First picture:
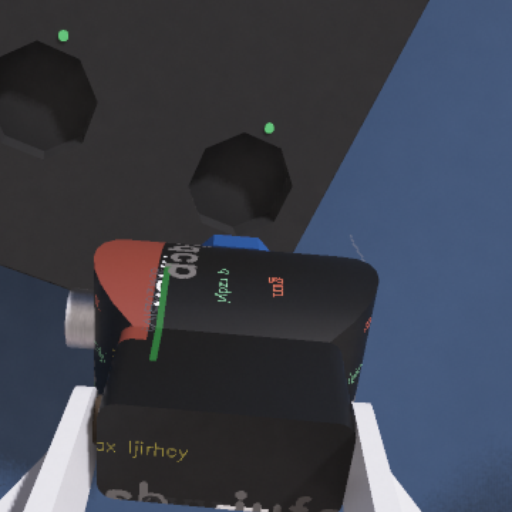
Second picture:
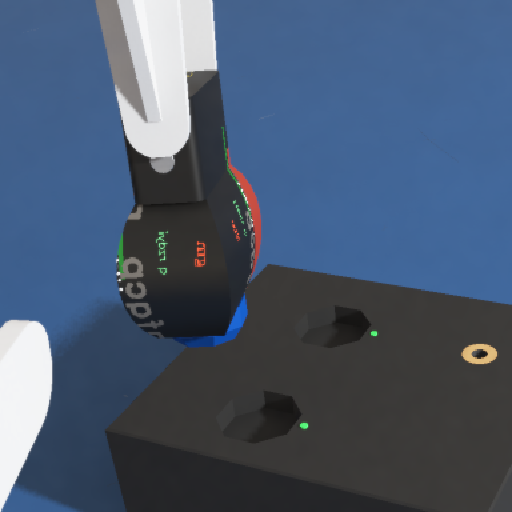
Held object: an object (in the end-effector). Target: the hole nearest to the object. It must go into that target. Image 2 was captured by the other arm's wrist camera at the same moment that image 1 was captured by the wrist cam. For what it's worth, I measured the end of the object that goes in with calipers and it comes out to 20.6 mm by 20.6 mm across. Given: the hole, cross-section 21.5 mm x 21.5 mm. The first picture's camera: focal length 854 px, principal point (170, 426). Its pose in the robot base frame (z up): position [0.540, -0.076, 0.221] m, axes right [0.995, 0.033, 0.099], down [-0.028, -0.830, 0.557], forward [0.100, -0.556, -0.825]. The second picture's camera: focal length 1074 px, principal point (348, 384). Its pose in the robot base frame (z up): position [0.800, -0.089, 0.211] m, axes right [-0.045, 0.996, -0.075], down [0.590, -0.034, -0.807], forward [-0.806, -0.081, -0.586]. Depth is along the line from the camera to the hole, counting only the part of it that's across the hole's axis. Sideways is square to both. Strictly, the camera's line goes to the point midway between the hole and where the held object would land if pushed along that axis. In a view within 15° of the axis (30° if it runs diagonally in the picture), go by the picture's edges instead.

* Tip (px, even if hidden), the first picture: (231, 277)
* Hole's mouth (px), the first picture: (240, 186)
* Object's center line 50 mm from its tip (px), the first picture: (224, 411)
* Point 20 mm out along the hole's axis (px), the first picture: (257, 218)
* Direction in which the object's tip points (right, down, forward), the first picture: [0.08, -0.56, 0.82]
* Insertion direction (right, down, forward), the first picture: [-0.10, -0.56, 0.82]
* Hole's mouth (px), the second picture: (258, 415)
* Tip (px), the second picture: (207, 334)
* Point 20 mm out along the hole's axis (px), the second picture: (249, 354)
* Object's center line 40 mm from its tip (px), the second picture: (185, 183)
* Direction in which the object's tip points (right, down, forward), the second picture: [0.08, 0.90, 0.43]
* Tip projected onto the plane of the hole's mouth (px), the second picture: (220, 406)
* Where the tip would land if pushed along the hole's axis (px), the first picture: (215, 234)

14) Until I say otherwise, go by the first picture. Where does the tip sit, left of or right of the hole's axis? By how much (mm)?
Left, 9.3 mm

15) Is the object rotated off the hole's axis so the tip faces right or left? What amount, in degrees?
Right, 9°

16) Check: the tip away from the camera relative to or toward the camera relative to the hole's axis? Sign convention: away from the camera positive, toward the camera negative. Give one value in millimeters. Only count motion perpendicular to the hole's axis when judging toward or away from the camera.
7.7

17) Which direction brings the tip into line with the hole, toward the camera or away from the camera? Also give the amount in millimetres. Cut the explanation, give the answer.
Toward, 7.7 mm

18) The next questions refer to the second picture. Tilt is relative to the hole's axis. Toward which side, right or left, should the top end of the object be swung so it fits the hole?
left

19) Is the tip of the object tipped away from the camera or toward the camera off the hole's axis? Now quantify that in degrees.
Toward, 10°

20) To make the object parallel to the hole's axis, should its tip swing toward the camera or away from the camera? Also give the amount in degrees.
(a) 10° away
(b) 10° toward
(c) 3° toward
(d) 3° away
a
